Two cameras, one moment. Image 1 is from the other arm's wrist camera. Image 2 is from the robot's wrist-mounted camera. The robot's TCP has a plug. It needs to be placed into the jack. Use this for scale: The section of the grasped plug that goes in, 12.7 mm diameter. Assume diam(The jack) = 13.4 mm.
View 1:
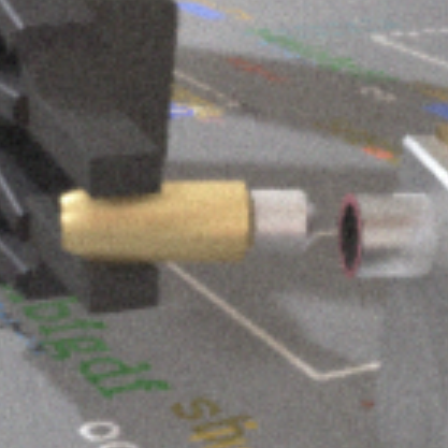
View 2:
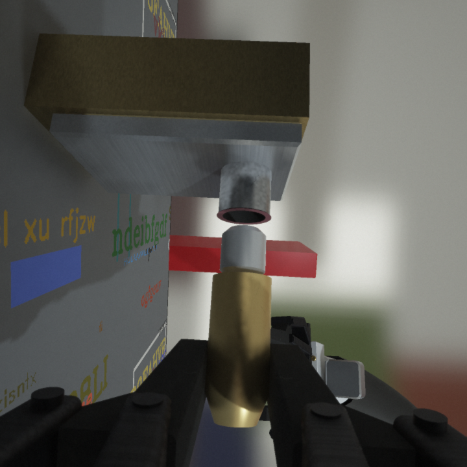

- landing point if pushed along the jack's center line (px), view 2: (245, 209)
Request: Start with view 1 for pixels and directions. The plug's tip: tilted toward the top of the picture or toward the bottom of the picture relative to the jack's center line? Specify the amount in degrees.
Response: down, 1.4°
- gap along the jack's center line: 6 mm
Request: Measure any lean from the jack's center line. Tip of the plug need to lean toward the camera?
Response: No
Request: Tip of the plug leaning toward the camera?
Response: Yes
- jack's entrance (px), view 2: (243, 217)
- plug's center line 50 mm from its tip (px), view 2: (235, 421)
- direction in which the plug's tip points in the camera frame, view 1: [1.00, -0.01, 0.04]
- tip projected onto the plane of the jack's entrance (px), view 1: (340, 221)
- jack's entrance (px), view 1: (349, 236)
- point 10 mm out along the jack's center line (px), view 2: (242, 248)
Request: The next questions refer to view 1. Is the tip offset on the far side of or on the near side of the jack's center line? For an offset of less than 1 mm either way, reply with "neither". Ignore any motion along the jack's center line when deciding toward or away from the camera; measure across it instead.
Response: far side
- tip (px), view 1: (310, 222)
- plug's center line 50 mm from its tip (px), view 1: (65, 222)
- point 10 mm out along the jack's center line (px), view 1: (300, 237)
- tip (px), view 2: (244, 229)
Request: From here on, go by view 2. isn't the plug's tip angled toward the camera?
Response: no
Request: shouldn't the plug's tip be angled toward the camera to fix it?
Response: yes
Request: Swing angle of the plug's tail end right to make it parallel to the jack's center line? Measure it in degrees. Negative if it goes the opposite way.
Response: -0.3
